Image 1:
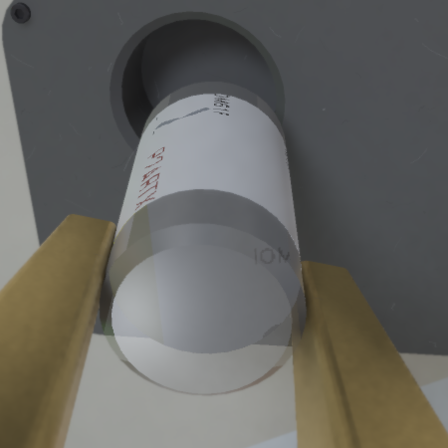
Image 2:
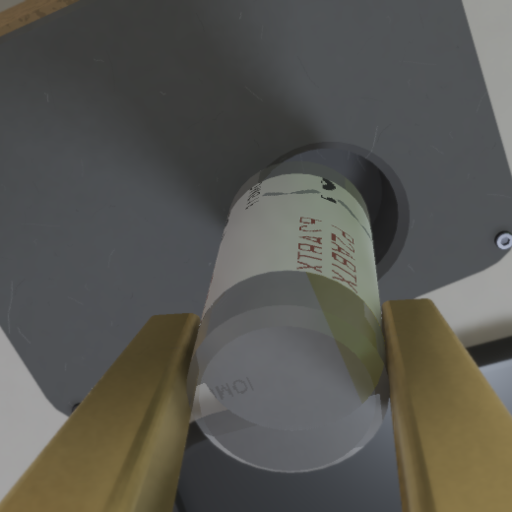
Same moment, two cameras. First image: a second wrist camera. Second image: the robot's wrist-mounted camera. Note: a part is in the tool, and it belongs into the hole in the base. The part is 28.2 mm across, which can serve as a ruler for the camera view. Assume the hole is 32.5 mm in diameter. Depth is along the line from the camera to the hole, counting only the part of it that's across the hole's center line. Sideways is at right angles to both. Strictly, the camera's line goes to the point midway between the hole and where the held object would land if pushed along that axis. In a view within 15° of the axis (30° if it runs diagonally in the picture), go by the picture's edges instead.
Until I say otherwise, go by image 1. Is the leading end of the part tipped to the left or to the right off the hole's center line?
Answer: left
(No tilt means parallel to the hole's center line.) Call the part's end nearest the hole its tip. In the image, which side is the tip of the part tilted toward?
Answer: Left
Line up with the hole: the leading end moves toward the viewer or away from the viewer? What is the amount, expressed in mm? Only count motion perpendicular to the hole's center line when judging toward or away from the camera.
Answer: 3 mm toward
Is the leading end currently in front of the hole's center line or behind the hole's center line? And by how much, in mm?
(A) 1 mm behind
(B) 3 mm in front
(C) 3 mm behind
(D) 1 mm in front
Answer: C
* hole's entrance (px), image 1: (195, 101)
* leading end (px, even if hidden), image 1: (213, 146)
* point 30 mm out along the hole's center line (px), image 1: (159, 158)
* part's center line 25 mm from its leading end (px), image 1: (209, 204)
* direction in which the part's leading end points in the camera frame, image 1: [0.07, -0.47, 0.88]
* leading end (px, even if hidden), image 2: (298, 224)
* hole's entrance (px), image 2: (325, 225)
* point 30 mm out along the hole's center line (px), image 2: (351, 286)
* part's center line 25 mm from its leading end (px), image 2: (294, 283)
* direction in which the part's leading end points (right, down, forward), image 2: [0.07, -0.47, 0.88]
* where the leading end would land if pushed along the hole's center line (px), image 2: (292, 208)
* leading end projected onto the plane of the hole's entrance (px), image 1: (221, 130)
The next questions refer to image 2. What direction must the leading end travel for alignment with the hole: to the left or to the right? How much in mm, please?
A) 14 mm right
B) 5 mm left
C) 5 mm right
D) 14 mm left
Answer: C
